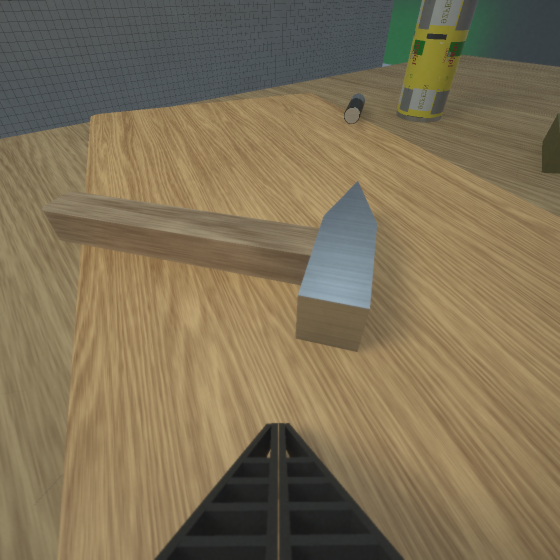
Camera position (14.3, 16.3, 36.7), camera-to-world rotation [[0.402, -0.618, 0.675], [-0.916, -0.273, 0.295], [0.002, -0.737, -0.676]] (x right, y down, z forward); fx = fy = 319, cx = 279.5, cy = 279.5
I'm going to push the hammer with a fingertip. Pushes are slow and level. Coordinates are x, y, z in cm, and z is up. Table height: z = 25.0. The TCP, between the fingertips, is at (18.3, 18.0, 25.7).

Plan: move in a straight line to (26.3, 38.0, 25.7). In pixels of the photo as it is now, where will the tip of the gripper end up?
(61, 203)

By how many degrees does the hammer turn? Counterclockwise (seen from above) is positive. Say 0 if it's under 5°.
-7
